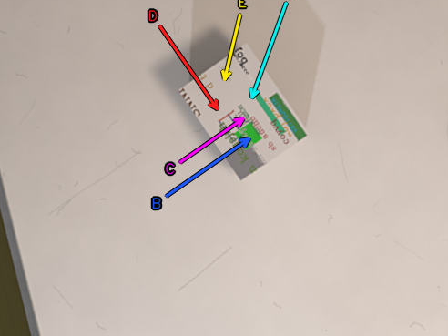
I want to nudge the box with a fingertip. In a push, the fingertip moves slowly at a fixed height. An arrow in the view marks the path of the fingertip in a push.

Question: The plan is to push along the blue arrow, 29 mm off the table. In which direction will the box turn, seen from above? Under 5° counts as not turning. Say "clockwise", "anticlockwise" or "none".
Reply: anticlockwise

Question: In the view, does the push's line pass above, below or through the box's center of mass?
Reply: Below it

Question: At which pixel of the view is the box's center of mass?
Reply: (245, 115)

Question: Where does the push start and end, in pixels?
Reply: From (166, 195) to (248, 139)
